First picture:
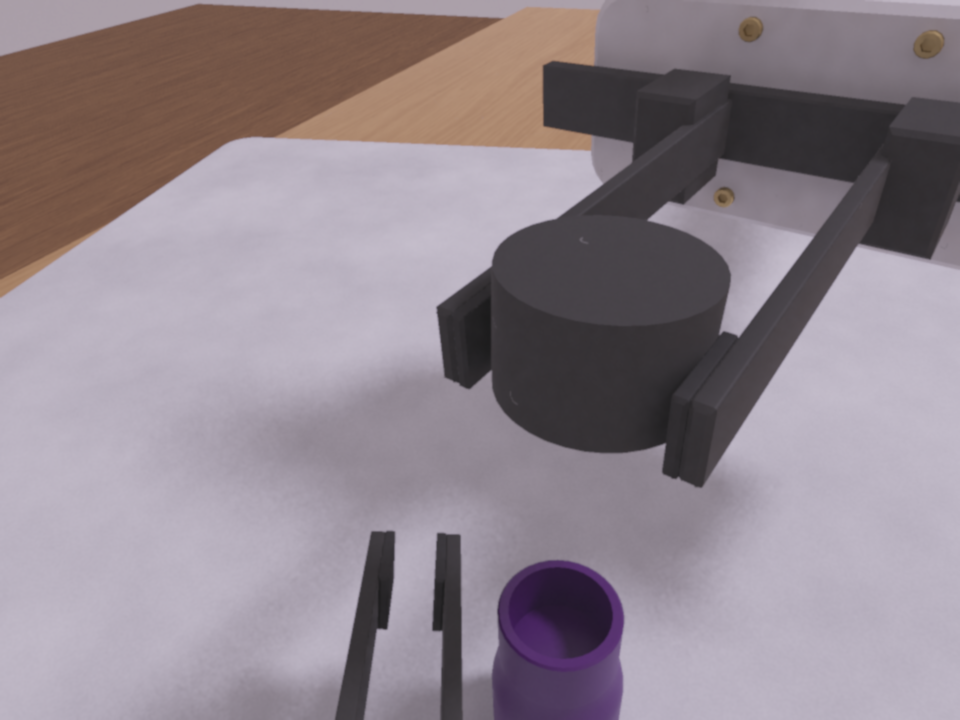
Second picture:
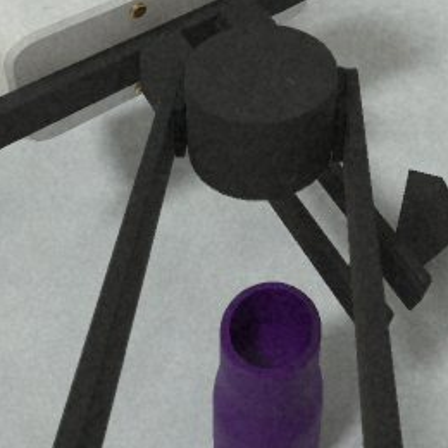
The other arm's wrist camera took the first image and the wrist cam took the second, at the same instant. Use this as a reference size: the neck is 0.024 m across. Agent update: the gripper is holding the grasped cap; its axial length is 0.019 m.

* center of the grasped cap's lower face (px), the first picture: [595, 383]
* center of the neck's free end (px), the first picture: [560, 610]
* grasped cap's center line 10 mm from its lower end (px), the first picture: [602, 323]
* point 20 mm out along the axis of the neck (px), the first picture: [563, 541]
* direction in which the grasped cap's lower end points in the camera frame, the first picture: [0.01, 0.82, 0.58]
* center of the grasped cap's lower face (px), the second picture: [261, 143]
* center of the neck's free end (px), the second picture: [271, 326]
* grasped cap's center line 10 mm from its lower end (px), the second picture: [261, 104]
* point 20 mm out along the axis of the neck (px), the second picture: [273, 265]
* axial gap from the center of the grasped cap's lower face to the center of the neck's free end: 55.9 mm
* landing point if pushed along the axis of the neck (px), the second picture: [256, 328]
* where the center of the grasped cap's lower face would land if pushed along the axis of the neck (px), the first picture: [578, 617]
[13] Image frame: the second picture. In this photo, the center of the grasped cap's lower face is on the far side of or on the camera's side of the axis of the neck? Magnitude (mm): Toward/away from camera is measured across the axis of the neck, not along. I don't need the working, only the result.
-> 0.6 mm to the camera's side
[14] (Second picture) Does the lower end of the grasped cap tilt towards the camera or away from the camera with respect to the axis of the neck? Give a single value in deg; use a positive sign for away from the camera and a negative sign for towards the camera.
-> +2
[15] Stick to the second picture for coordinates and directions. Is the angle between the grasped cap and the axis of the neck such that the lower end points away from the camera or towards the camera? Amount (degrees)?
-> 2° away
